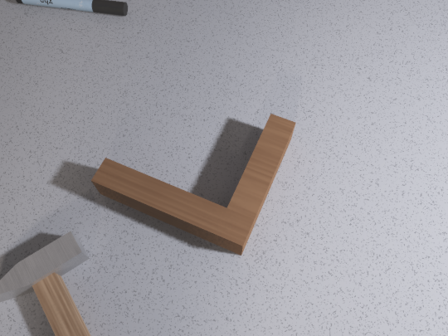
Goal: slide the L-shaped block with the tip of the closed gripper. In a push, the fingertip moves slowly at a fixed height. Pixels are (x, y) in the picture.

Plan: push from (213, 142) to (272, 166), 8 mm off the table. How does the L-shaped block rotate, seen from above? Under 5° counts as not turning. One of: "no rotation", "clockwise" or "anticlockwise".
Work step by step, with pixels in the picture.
In the picture, it goes mostly right.
The center of mass is at (210, 191).
The push's line passes above the center of mass.
Pushing right, above the center of mass, turns it clockwise.
Answer: clockwise
